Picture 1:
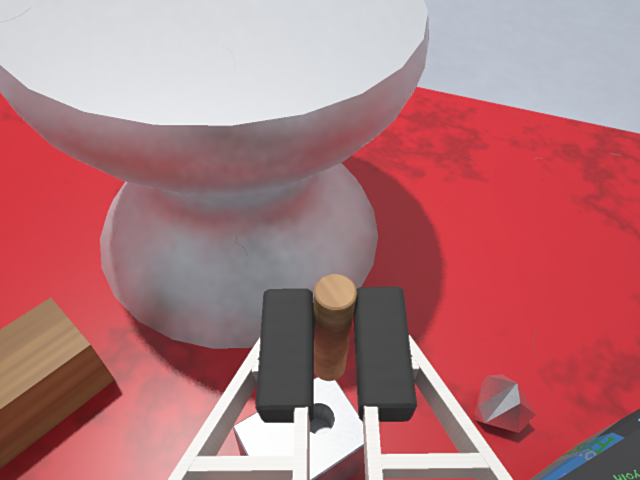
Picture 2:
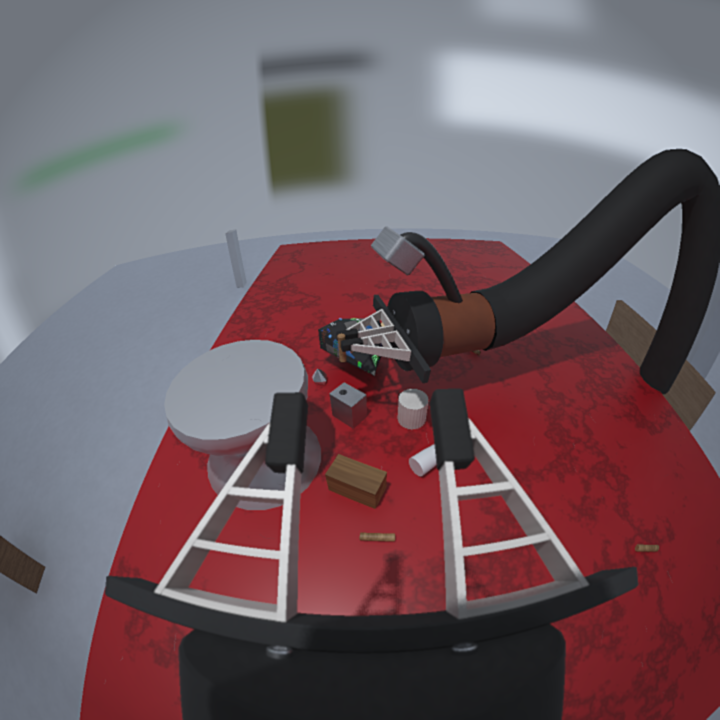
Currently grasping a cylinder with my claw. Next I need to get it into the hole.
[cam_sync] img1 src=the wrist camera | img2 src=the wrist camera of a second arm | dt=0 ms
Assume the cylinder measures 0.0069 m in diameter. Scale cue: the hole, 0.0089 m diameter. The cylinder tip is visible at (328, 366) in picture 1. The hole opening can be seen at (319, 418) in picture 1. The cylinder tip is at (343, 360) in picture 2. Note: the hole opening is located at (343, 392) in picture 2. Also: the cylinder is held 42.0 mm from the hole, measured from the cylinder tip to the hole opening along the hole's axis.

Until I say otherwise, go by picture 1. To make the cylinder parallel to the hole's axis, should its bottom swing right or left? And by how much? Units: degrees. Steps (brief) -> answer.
Bottom at (328, 366)
20 mm back along its center line: (332, 318)
If it were straight, that would be at (336, 318)
The difference has a component of 3.1 px left
At about 5.68 px/mm, that's 3.1 / 5.68 = 0.5 mm
Its top leans asin(0.5 / 20) = 1° that way, so its bottom points right
So: 1° left

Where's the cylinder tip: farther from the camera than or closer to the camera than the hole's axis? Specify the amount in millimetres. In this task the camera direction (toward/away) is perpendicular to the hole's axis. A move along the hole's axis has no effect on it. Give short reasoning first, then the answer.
Picture 1: bottom at (328, 366), hole at (319, 418)
Picture 2: bottom at (343, 360), hole at (343, 392)
Let g be the gap along the axis, d the offset away from picture 1's camera, and s the offset to the right in picture 1
s ≈ 0.4 mm
In picture 1 it looks 10.4 mm out along the axis: 0.32 g + 0.95 d = 10.4
In picture 2 it looks 31.3 mm out along the axis: 0.74 g - 0.03 d + 0.68 s = 31.3
Solving: g = 41.8 mm, d = -3.1 mm
So: 3.1 mm closer
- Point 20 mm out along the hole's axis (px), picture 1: (323, 391)
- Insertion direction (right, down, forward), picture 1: [-0.05, 0.62, 0.78]
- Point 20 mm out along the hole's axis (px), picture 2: (341, 377)
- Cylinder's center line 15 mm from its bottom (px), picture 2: (342, 347)
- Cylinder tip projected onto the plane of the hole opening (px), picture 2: (346, 391)
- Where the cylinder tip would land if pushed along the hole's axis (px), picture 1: (318, 429)
